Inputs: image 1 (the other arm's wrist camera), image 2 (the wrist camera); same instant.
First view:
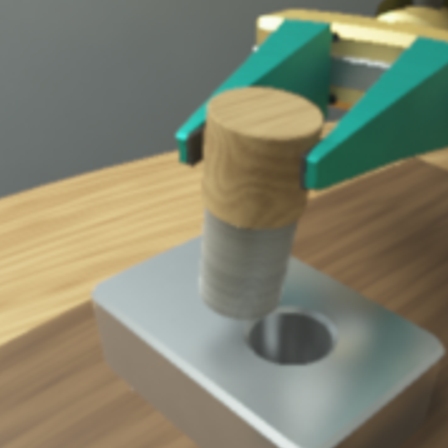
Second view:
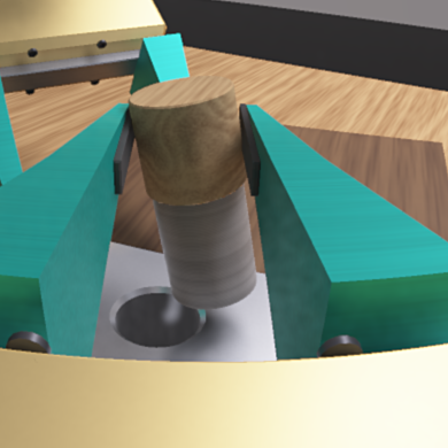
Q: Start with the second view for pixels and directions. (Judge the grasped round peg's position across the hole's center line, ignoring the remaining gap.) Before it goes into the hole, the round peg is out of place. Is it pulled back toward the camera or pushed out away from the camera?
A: Pushed out

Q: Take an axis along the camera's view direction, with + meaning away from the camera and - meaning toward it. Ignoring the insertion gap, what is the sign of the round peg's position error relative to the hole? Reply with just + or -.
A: +

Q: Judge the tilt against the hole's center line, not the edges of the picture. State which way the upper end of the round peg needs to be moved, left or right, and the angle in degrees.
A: Right, 10 degrees

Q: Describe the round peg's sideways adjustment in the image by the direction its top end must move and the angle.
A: Right, 10°

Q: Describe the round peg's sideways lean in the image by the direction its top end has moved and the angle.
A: Left, 10°

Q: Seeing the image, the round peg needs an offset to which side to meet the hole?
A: The left

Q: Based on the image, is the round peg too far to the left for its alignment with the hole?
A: No

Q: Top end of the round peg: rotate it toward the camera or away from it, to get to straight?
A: Toward

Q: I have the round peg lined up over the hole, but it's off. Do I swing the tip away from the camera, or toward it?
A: Away from the camera.

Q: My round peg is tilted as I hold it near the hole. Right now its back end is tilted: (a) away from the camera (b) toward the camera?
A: a
